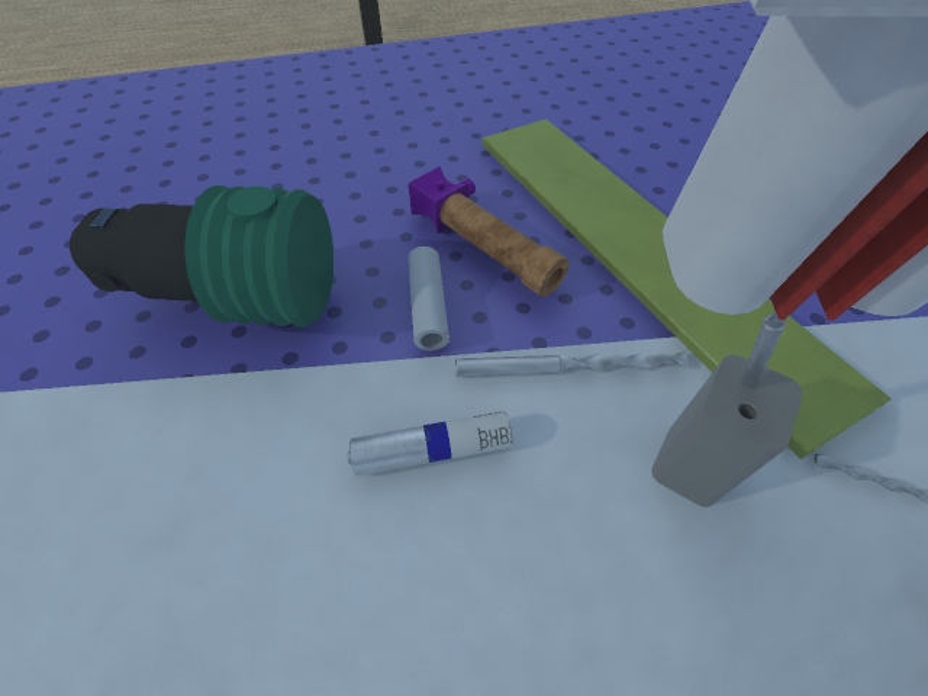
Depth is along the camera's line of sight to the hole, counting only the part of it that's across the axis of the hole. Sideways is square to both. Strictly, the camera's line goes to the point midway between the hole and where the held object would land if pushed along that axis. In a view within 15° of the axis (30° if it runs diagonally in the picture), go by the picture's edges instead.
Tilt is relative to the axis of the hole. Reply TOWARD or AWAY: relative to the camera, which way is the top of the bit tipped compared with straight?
TOWARD

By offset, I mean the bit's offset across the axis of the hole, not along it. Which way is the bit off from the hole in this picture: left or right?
left

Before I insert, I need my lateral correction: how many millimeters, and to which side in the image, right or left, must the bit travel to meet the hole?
3.8 mm, right

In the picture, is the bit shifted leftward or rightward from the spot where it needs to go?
It's shifted leftward.

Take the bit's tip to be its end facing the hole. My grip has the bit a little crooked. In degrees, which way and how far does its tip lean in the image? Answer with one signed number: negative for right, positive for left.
-7°

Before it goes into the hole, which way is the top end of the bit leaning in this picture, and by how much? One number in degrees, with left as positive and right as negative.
7°

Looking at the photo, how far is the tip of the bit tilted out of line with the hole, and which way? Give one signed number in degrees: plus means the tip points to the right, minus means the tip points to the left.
7°

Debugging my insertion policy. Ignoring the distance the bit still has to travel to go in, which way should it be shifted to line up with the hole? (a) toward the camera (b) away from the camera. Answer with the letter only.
a

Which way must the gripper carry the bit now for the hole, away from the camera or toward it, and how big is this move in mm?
Toward the camera, 6.5 mm.
